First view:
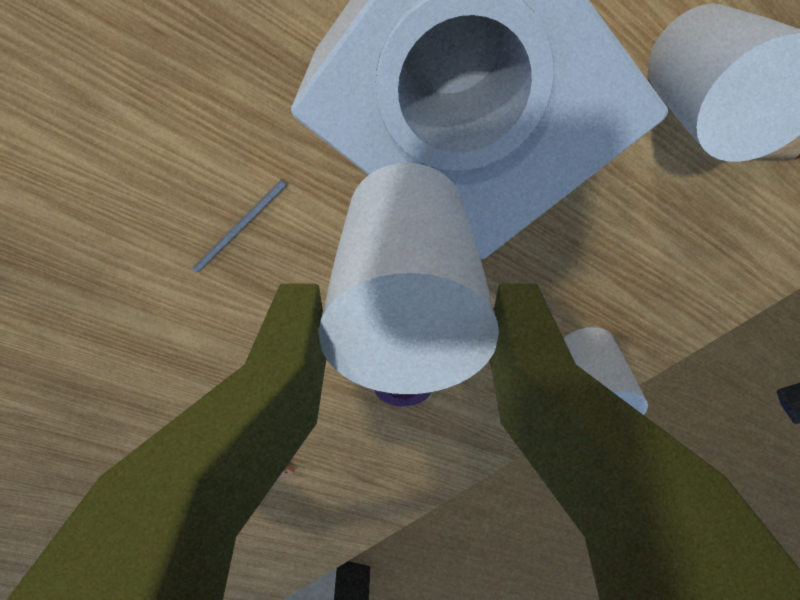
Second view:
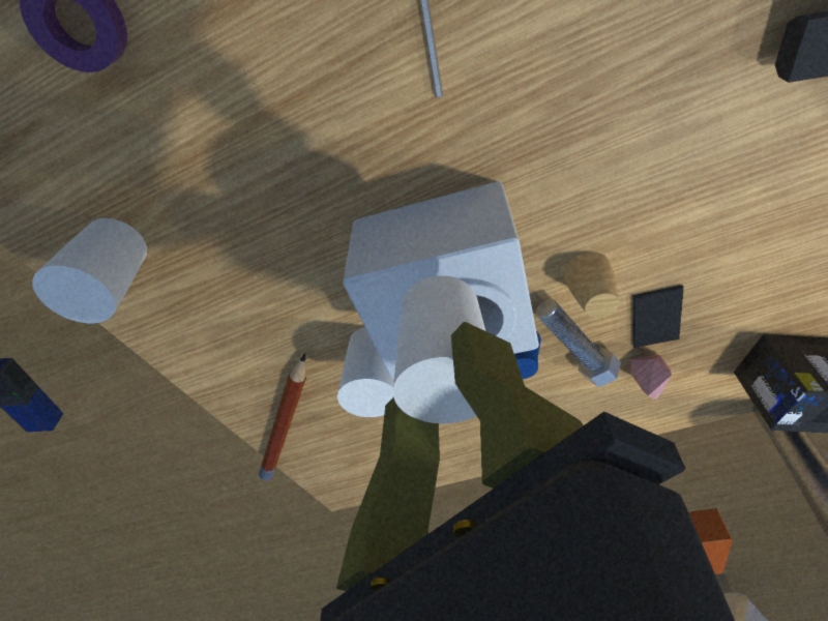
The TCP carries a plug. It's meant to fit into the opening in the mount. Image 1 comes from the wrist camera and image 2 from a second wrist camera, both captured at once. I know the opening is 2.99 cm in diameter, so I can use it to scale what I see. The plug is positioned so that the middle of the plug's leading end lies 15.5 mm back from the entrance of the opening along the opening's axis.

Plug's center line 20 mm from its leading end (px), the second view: (442, 345)
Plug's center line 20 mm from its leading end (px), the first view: (407, 270)
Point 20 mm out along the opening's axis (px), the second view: (471, 358)
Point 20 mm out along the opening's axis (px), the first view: (474, 128)
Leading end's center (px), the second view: (440, 305)
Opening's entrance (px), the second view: (467, 322)
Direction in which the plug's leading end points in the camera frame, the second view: [0.00, -0.67, 0.75]
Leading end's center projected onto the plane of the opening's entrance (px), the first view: (405, 181)
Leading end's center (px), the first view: (406, 215)
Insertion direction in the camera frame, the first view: [0.00, -0.69, 0.73]

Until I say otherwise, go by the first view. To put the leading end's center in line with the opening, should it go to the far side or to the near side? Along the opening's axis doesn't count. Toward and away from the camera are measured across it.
Near side

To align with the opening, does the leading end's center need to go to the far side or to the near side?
Near side
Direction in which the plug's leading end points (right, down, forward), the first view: [0.00, -0.69, 0.73]

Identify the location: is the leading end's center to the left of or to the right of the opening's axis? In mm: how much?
16.3 mm left

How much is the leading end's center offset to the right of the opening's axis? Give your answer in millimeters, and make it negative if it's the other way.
-16.3
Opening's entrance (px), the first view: (464, 90)
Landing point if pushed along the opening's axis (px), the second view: (438, 278)

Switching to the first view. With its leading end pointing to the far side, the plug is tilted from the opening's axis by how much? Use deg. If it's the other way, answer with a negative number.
0
